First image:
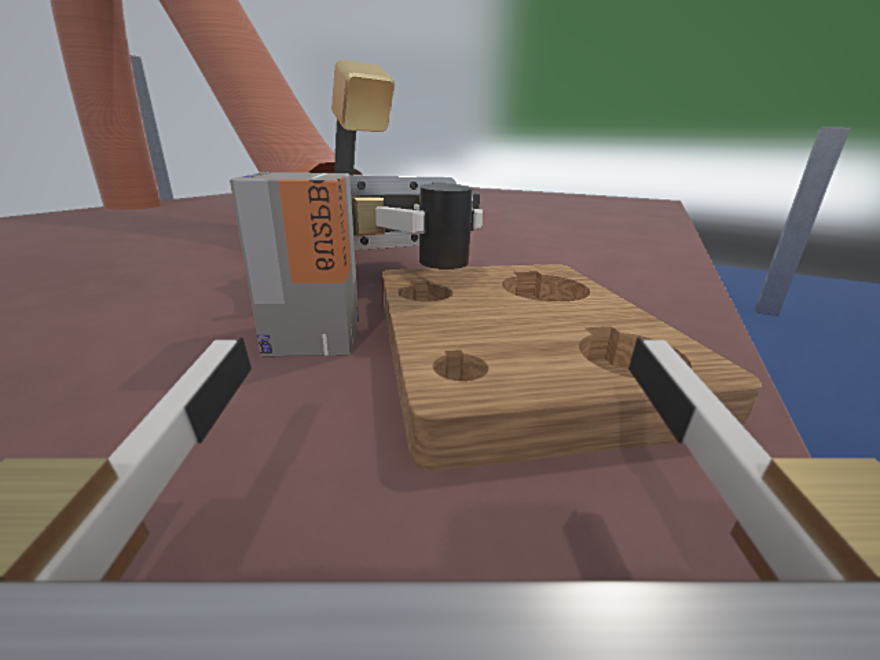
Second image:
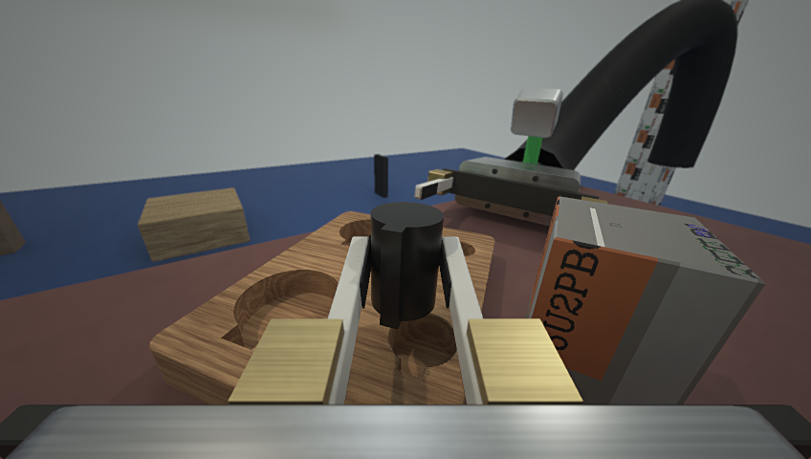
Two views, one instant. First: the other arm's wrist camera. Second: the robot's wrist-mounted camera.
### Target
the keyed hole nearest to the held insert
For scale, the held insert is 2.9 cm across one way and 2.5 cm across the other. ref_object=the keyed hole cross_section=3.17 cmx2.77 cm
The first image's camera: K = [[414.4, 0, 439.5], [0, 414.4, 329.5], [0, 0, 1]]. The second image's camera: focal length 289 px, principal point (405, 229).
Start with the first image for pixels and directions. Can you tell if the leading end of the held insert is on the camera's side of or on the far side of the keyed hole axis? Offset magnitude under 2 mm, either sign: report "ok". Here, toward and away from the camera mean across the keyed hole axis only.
ok

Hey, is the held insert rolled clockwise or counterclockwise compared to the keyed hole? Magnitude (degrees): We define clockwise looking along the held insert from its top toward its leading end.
3° counterclockwise

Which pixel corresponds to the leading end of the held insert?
(443, 261)

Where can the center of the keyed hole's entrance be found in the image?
(425, 291)

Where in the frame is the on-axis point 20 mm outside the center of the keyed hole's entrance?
(425, 253)

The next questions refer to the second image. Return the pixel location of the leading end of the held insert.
(403, 299)

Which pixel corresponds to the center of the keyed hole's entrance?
(423, 336)

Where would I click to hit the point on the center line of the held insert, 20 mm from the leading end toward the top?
(405, 254)

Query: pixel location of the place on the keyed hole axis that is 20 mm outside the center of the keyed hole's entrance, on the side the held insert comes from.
(426, 297)

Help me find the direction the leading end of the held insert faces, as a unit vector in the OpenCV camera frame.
[-0.04, 0.92, 0.39]

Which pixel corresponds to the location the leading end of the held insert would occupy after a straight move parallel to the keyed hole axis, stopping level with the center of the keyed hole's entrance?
(402, 329)

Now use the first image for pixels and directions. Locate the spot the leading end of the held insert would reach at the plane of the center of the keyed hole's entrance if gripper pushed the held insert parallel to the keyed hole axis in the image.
(443, 291)

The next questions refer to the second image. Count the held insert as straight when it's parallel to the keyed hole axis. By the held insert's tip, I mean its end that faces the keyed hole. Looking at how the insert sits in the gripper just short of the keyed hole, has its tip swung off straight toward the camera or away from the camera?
Its tip has swung 2° toward the camera.

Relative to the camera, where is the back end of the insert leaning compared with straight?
Away from the camera
